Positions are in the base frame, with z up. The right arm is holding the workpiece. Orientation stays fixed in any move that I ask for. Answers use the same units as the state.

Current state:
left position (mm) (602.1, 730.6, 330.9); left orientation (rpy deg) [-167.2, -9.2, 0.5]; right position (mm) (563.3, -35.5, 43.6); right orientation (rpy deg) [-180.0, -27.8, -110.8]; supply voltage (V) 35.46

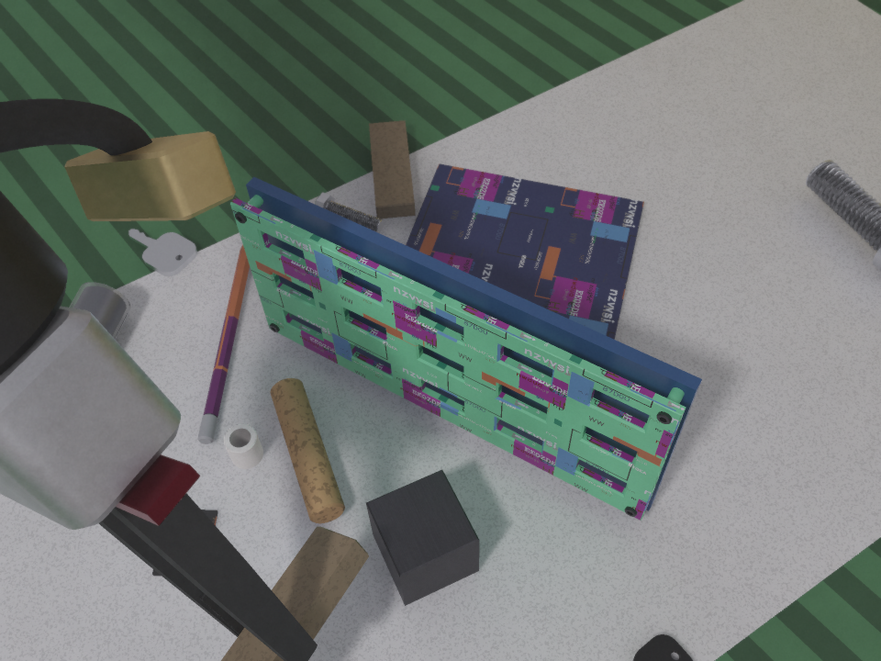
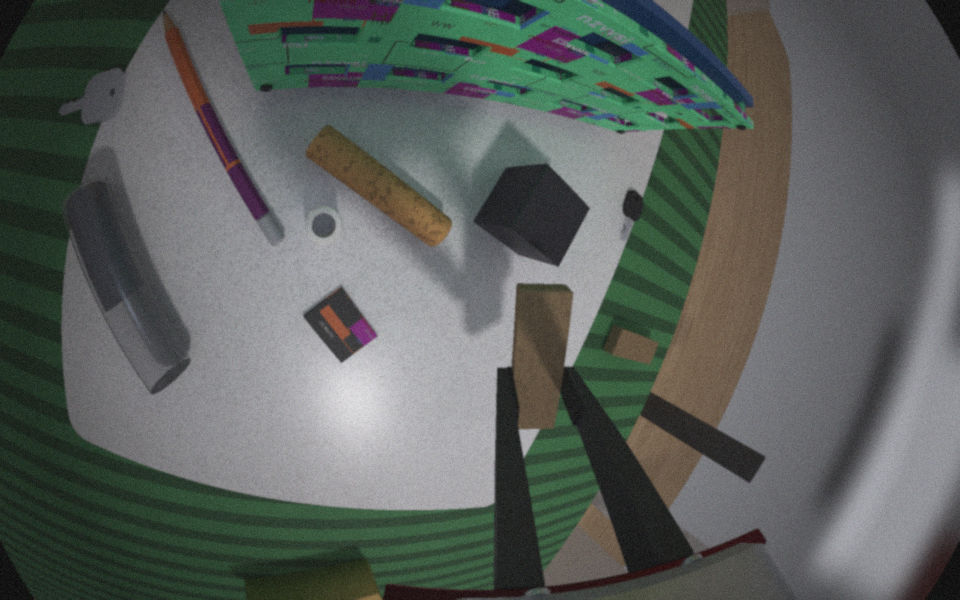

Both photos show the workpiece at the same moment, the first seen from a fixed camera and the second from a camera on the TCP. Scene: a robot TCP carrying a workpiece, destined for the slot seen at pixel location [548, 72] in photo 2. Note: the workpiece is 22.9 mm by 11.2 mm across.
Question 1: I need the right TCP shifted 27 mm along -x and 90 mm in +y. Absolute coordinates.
(536.3, 54.5, 43.6)
